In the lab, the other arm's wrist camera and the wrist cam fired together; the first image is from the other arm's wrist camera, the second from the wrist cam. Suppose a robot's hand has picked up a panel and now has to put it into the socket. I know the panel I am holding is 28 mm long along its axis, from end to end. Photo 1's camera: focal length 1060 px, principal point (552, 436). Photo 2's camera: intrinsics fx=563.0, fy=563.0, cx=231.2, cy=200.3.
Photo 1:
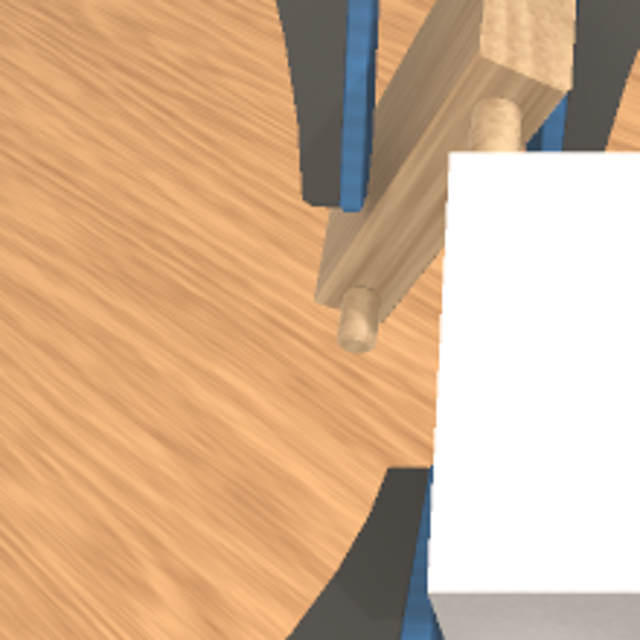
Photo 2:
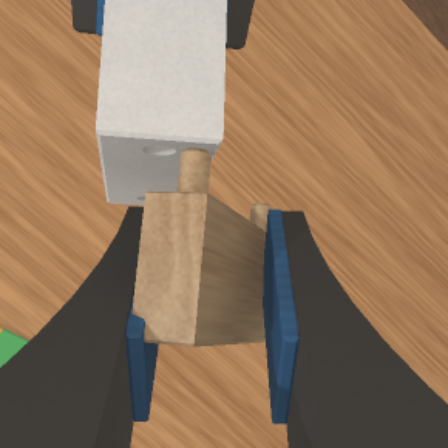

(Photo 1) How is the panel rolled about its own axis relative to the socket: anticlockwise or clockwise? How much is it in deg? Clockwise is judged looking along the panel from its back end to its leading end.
28.6° anticlockwise

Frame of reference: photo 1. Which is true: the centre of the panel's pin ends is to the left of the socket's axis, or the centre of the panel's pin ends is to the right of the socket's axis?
Left

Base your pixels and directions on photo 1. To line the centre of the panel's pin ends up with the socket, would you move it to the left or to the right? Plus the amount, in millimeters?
14.6 mm right

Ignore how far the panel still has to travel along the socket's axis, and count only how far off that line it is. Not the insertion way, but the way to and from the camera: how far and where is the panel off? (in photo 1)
3.4 mm too close to the camera

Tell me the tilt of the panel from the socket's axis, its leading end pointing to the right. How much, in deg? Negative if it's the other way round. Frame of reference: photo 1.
-3.2

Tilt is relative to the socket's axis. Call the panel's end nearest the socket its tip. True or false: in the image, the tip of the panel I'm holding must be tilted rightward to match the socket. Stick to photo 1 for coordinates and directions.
True

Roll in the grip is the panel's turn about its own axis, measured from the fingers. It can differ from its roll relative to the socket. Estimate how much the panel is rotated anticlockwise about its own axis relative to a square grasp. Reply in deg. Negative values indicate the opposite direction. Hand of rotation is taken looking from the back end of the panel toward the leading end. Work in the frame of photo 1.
+19.8
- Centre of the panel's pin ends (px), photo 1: (414, 271)
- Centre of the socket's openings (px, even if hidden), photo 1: (551, 301)
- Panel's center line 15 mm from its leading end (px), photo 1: (429, 158)
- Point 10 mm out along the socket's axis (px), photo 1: (551, 225)
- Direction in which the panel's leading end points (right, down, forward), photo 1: [-0.06, 0.90, -0.42]
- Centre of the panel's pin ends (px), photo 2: (234, 182)
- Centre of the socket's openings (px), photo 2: (153, 179)
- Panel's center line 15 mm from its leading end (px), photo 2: (228, 266)
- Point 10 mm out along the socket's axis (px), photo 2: (150, 233)
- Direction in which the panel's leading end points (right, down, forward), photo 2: [0.08, -0.98, 0.20]
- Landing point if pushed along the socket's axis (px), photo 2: (234, 178)
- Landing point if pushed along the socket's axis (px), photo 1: (413, 277)
